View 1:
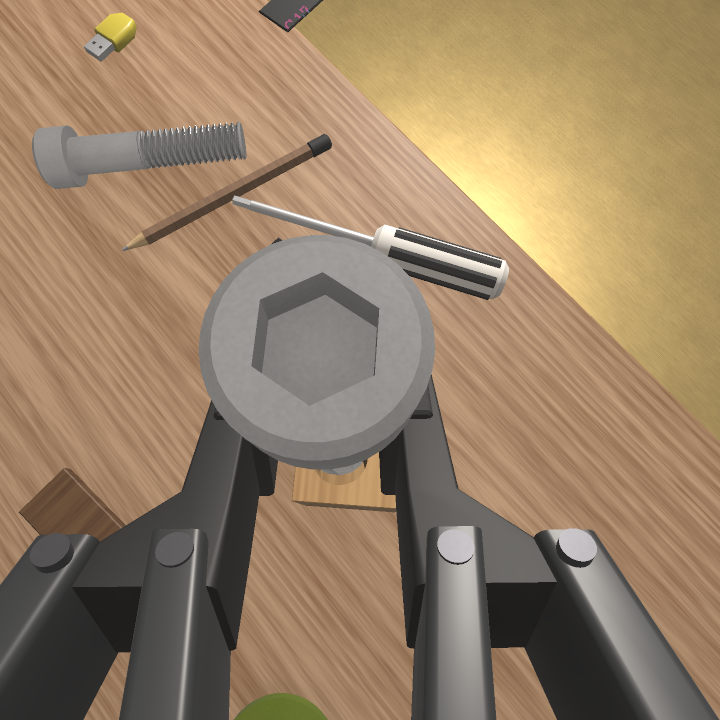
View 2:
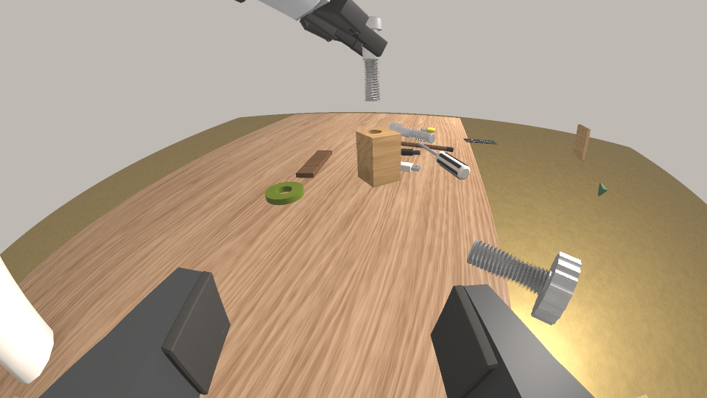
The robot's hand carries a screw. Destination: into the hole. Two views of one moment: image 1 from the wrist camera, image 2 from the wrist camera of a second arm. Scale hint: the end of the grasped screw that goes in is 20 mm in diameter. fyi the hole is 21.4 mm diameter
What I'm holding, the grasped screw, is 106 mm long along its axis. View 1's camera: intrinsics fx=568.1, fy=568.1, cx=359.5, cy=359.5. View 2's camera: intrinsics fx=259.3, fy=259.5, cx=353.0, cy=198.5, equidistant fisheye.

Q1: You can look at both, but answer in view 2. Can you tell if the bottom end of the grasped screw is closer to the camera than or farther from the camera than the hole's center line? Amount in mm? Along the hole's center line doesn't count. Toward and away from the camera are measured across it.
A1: 0.5 mm closer
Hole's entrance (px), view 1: (339, 456)
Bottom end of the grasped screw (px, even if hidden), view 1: (337, 442)
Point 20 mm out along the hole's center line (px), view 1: (338, 449)
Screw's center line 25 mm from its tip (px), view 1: (335, 430)
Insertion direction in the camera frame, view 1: [-0.01, 0.27, 0.96]
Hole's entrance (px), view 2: (373, 131)
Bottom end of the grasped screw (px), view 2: (372, 100)
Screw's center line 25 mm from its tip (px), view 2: (371, 81)
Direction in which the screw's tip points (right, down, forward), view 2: [0.05, 0.88, 0.48]
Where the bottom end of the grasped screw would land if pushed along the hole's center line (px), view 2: (373, 131)
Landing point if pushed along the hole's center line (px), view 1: (340, 457)

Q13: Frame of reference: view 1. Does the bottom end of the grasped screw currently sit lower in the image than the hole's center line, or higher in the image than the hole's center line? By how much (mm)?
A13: 0.4 mm lower
